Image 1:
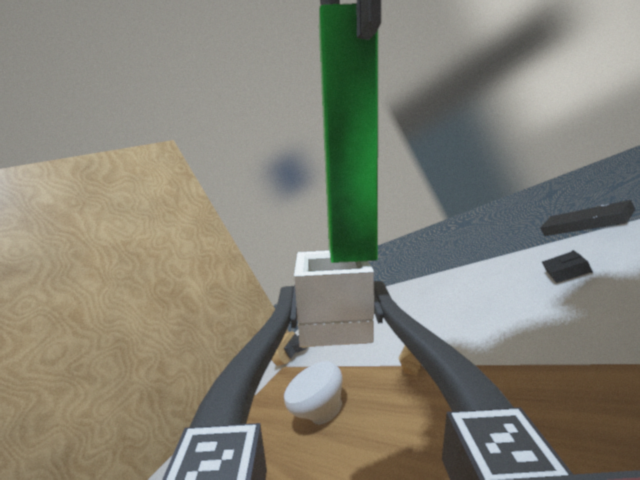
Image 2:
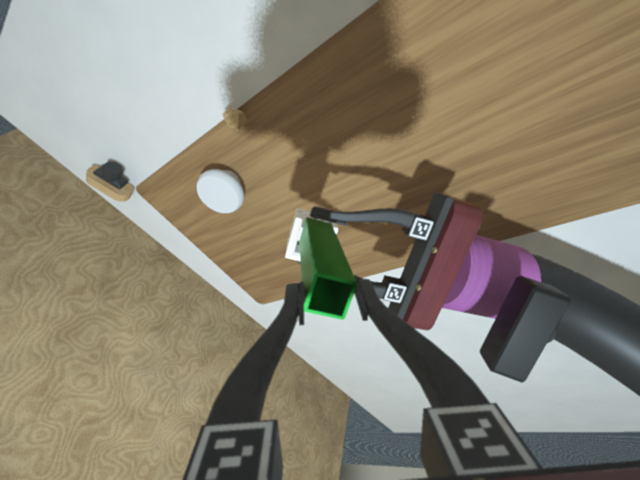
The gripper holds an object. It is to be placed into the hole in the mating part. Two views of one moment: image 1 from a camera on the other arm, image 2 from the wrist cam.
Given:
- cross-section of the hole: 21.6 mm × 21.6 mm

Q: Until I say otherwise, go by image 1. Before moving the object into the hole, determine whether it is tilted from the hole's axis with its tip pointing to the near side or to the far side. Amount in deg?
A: 1 degree to the far side
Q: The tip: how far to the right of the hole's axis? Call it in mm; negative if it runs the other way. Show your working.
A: Tip at (351, 254), hole at (331, 261)
Gap along the axis ≈ 2.8 mm
Pushed straight in, it lands at (352, 260)
Its miss has a component of 20.5 px right
Scale that way ≈ 2.23 px/mm
Offset = 20.5 / 2.23 = 9.2 mm
Final answer: 9.2
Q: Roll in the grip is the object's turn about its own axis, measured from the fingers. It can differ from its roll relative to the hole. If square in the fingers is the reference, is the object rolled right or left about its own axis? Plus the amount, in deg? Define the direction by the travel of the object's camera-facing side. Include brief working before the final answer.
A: Across its tip, its midline runs from (329, 255) to (374, 253)
Square in the fingers, that would run from (331, 257) to (371, 250)
So it's rolled about 20° left
Final answer: 20 degrees left
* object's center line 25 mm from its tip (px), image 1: (350, 198)
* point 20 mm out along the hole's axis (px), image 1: (329, 217)
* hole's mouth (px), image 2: (311, 243)
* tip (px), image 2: (315, 233)
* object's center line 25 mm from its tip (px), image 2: (318, 245)
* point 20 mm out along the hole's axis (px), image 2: (312, 253)
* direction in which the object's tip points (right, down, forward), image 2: [-0.08, -0.33, 0.94]
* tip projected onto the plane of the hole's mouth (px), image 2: (315, 231)
